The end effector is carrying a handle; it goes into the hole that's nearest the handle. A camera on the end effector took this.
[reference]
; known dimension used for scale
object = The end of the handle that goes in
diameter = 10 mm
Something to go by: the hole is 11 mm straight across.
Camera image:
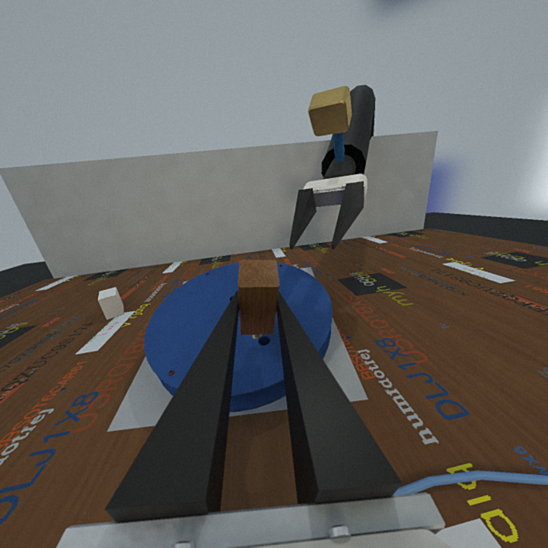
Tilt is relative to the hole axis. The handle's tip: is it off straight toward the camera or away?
Away, by 13°.
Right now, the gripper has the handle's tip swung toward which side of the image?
Left
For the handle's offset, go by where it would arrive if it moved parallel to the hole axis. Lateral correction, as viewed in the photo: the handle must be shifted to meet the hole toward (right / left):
Right
